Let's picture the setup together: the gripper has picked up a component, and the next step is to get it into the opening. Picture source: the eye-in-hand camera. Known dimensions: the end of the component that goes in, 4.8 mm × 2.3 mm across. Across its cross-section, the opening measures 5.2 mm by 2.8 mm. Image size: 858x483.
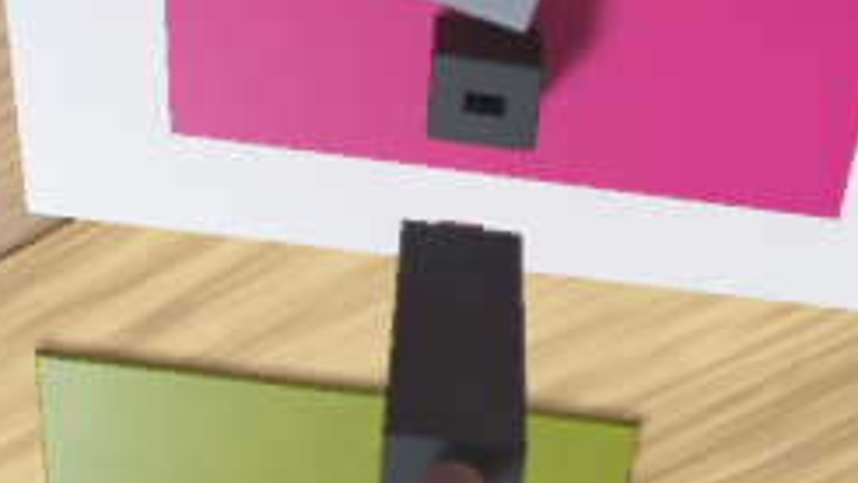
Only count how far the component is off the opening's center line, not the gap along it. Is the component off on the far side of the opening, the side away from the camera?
No
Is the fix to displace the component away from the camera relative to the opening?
Yes
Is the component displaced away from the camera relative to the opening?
No
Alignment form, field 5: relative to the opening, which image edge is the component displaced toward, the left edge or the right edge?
Left edge
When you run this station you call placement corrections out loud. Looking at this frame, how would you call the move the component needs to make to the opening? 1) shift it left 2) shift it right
2
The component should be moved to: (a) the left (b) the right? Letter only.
b
